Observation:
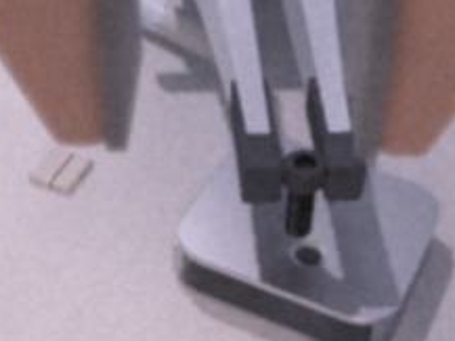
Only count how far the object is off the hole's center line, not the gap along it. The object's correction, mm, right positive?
4 mm

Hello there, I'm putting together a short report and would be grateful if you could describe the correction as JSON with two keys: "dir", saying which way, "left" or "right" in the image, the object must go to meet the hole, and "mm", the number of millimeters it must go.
{"dir": "right", "mm": 4}
